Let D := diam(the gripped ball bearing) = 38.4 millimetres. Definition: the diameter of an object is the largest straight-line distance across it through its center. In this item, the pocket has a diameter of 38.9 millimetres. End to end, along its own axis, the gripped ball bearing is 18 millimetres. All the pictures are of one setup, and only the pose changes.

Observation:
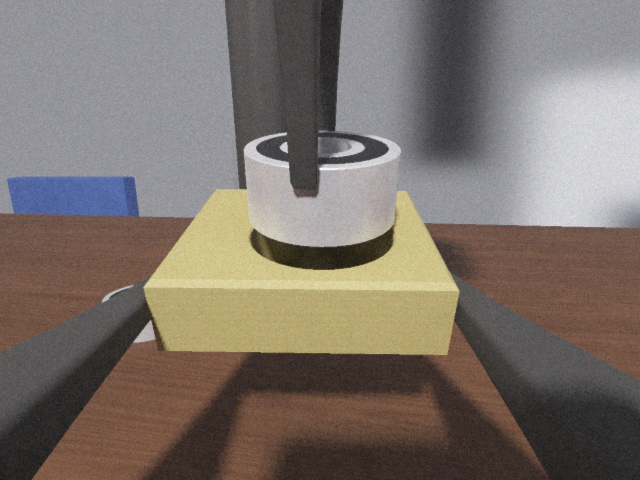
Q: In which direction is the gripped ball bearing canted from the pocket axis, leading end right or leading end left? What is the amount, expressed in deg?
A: 0.0°
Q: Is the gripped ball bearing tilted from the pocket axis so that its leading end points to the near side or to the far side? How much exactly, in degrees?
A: 0.0°
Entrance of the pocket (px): (321, 232)
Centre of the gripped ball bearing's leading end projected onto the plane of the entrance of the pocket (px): (321, 232)
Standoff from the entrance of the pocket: 6 mm

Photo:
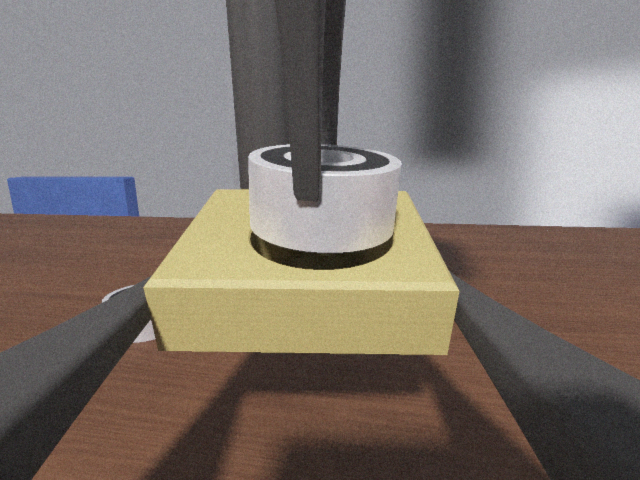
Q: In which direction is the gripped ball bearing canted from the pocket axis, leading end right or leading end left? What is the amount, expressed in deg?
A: 2.3° left
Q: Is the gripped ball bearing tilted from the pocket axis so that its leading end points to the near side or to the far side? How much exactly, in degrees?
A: 4.0° to the near side
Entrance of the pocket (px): (321, 232)
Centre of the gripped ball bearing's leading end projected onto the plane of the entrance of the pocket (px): (321, 232)
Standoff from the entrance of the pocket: 3 mm

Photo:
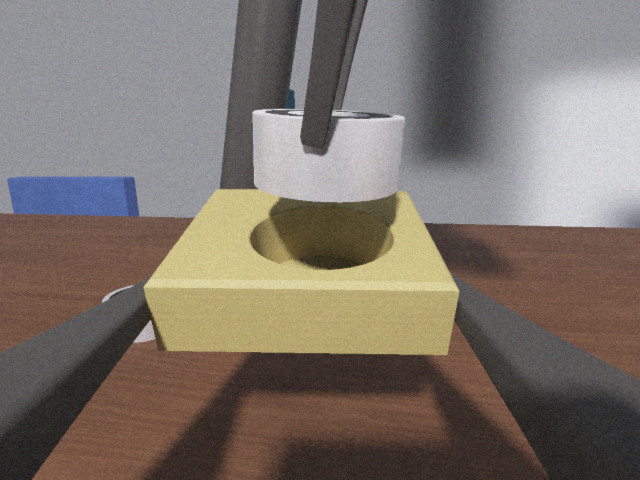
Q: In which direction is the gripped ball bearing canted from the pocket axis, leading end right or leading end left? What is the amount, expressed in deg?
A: 1.7° left
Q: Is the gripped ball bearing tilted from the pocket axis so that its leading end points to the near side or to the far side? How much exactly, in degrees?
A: 5.8° to the near side
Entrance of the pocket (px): (321, 232)
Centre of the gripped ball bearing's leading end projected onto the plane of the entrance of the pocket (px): (325, 224)
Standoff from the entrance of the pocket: 12 mm

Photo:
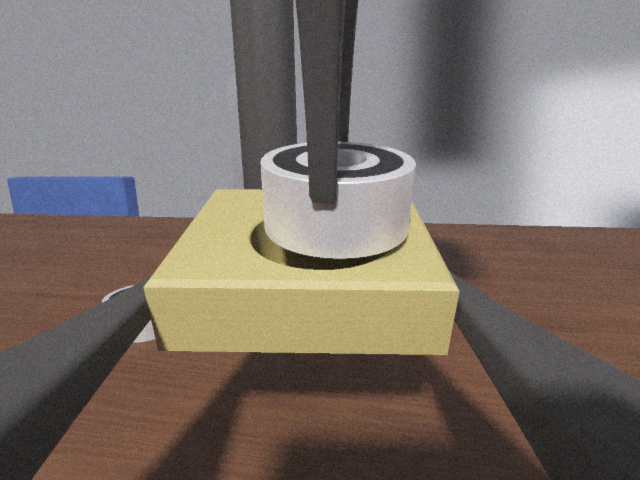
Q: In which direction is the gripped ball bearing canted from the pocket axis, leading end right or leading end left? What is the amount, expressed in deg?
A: 0.1° left
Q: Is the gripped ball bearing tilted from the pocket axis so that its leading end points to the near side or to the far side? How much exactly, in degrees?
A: 0.3° to the near side
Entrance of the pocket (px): (321, 232)
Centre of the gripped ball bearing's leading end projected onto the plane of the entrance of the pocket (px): (335, 232)
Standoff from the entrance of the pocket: 3 mm
